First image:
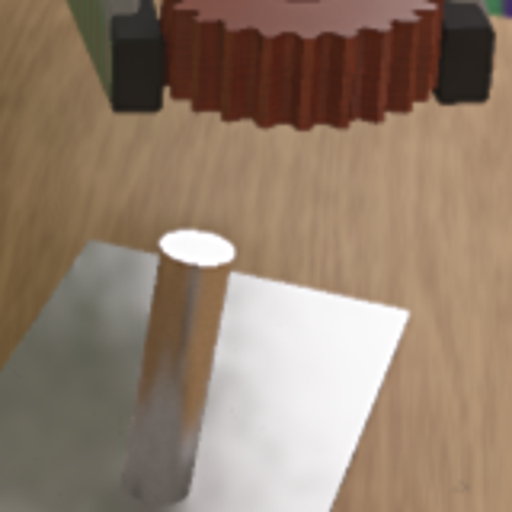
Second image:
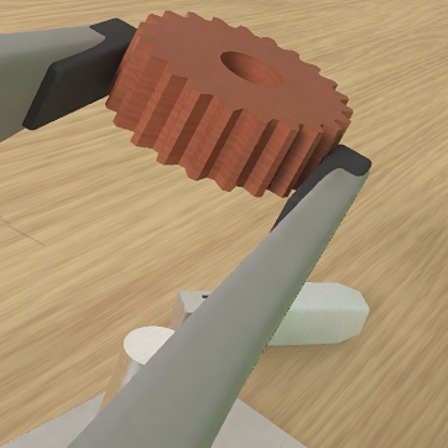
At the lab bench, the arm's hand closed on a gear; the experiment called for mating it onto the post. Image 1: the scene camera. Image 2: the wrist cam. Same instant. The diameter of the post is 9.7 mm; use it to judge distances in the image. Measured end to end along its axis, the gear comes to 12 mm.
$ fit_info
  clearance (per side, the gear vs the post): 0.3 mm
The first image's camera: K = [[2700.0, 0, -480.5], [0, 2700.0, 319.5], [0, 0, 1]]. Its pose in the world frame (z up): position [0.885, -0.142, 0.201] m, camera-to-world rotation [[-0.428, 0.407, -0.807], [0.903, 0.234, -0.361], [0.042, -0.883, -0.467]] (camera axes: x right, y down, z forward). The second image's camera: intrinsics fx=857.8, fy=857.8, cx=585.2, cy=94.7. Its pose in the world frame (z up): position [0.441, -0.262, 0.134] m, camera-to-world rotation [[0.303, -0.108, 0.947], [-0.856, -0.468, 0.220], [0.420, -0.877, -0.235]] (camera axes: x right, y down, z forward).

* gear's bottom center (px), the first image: (295, 77)
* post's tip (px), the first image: (197, 247)
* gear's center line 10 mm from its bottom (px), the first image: (300, 3)
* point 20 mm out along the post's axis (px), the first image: (221, 113)
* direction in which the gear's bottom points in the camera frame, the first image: [0.08, 0.88, 0.46]
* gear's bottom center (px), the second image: (219, 132)
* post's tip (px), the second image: (158, 346)
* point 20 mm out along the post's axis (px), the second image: (198, 238)
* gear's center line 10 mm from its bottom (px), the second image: (246, 81)
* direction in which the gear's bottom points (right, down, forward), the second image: [-0.52, 0.82, 0.21]
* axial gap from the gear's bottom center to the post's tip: 3.10 cm
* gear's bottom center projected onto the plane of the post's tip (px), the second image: (160, 292)
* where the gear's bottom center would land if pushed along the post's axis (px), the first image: (254, 293)

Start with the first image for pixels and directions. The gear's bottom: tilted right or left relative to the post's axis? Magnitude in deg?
right, 7°

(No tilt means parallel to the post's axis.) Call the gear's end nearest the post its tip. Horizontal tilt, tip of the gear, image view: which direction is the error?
Right

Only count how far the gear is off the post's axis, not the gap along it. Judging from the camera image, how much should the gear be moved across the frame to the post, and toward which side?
8.4 mm toward the left

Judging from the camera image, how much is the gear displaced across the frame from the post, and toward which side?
8.4 mm toward the right

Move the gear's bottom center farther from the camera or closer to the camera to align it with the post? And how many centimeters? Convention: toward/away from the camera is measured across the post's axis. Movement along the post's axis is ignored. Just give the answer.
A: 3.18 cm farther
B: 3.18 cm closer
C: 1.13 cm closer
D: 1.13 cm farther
D

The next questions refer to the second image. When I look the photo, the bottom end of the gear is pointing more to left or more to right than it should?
left
